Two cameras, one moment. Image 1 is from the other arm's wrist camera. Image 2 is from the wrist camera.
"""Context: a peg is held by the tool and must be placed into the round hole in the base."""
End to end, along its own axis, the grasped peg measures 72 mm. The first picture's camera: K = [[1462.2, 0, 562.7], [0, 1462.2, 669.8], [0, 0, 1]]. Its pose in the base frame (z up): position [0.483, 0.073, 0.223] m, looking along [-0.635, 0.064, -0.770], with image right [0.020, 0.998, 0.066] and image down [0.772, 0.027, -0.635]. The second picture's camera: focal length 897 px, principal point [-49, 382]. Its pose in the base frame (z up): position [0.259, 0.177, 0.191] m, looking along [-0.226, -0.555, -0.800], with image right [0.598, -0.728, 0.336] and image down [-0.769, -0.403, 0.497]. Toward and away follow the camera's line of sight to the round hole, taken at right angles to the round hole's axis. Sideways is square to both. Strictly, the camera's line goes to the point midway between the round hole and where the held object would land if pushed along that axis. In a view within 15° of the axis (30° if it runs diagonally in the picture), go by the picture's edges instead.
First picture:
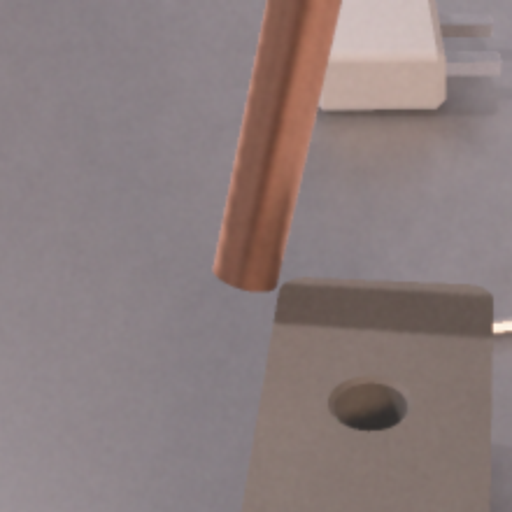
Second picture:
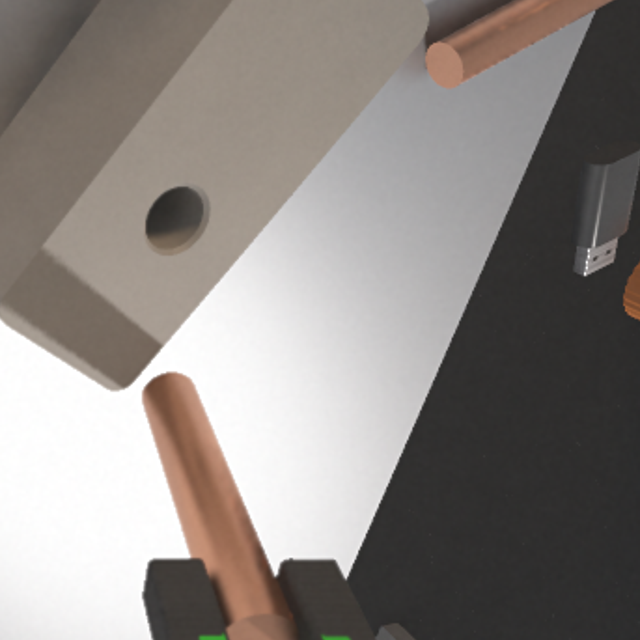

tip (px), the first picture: [245, 276]
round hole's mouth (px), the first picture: [370, 402]
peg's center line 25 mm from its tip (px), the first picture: [271, 154]
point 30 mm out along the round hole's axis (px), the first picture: [364, 267]
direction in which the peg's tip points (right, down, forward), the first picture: [-0.32, 0.76, 0.57]
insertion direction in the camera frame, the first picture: [-0.07, 0.64, 0.77]
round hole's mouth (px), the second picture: [177, 220]
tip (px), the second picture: [168, 395]
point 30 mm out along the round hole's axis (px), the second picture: [266, 278]
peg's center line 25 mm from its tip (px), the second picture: [192, 461]
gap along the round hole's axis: 5 mm
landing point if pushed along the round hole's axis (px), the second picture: [157, 384]
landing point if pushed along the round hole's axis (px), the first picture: [247, 297]
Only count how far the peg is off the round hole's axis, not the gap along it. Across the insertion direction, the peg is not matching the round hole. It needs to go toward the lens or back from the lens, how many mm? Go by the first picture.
Toward the lens, 34 mm.
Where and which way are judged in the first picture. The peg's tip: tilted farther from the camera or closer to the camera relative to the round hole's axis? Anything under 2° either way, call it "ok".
closer
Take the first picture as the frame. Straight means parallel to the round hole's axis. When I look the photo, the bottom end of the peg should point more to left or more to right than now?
right
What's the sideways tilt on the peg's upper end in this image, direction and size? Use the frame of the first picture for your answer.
Right, 17°
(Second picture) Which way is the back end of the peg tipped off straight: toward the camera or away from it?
The back end is tipped toward the camera.
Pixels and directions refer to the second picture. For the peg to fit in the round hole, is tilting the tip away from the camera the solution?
No
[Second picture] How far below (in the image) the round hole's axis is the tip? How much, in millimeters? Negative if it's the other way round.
+30
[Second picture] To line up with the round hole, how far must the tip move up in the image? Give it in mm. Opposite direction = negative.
+30
